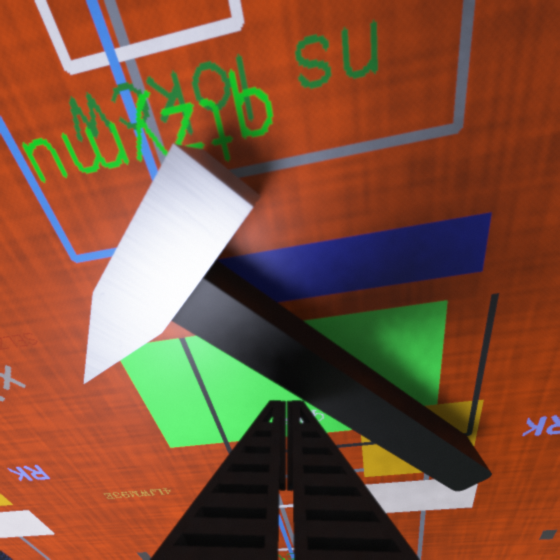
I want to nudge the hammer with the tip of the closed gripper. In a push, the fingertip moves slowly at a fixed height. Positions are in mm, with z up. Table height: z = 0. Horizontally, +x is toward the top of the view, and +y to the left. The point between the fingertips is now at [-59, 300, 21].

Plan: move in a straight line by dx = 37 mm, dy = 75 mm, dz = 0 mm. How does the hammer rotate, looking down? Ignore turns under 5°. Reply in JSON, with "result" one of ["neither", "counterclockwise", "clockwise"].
{"result": "clockwise"}
